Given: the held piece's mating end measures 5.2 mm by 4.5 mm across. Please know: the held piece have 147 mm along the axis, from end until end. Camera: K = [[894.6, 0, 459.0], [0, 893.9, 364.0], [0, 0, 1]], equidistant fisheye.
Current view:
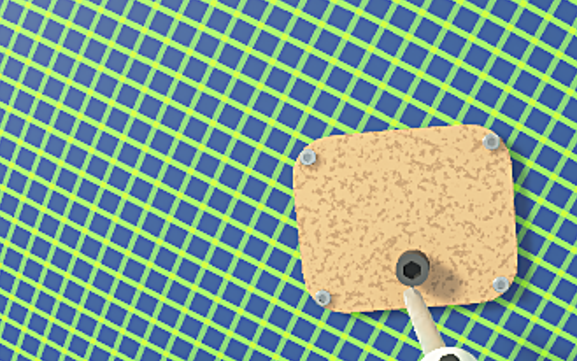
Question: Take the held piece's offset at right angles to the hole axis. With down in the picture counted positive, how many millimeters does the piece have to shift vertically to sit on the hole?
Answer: -4.7 mm
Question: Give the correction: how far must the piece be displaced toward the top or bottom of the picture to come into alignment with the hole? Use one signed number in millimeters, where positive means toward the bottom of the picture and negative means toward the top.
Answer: -4.7 mm
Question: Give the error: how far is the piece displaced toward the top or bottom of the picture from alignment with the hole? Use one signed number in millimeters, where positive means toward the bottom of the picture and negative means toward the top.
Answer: +4.7 mm
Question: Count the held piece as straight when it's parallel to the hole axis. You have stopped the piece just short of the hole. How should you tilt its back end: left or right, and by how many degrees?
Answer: Left, 8°
